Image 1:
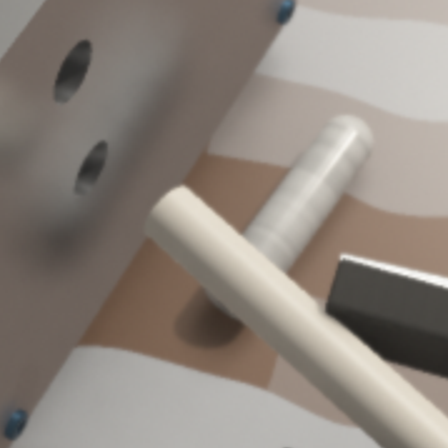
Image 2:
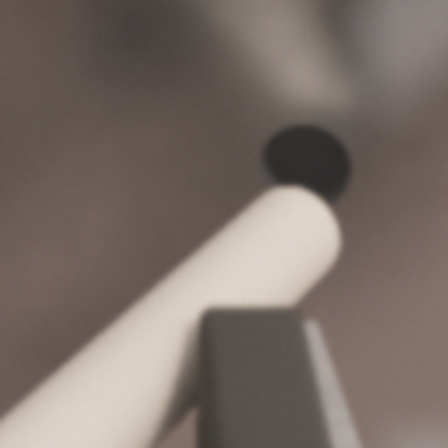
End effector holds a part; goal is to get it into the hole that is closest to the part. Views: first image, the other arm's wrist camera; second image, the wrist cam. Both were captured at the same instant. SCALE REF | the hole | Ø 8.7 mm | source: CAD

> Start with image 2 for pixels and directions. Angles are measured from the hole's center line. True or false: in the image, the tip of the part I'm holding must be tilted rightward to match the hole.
False
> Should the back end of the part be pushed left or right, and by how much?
Right, 16°
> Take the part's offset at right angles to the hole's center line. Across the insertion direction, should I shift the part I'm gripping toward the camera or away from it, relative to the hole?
I should shift it toward the camera.
